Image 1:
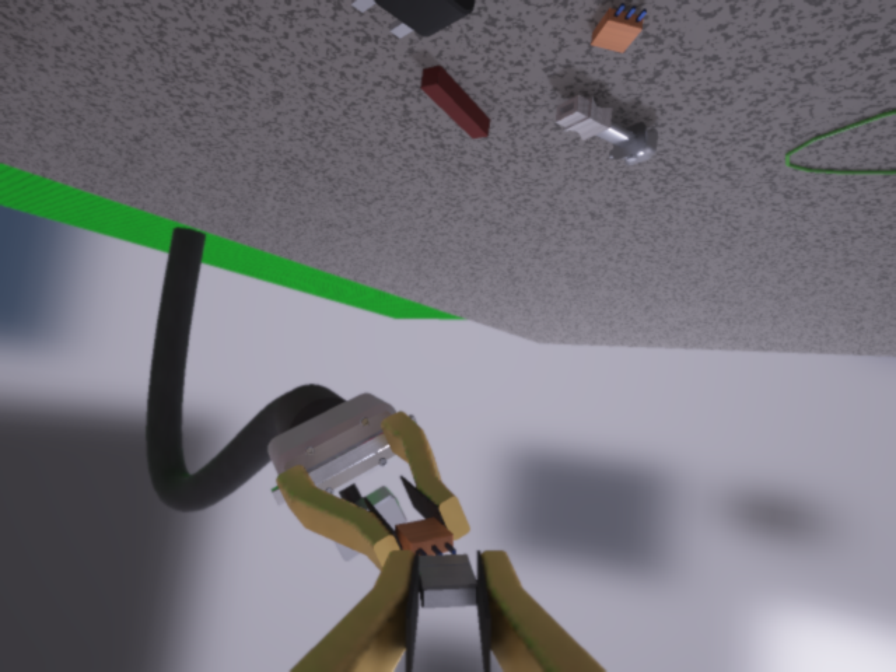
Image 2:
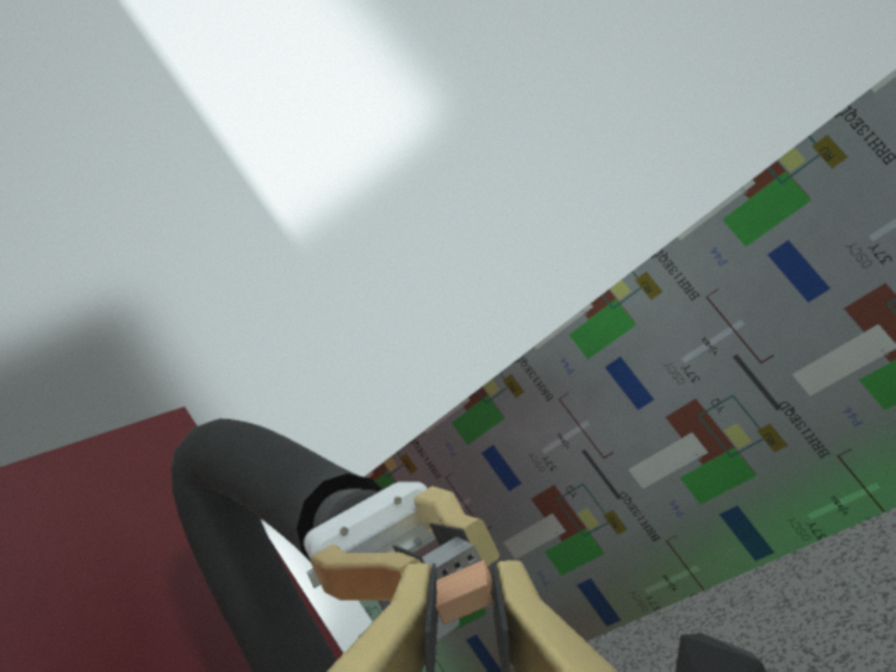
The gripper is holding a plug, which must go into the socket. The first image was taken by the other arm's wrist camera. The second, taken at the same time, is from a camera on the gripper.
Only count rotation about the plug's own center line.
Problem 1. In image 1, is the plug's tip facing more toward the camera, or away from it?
toward

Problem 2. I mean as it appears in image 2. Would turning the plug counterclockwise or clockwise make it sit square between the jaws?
clockwise

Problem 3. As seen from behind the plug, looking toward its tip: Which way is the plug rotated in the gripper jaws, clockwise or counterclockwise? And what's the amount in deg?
counterclockwise, 22°

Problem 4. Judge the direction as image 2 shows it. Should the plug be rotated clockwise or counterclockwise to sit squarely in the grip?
clockwise
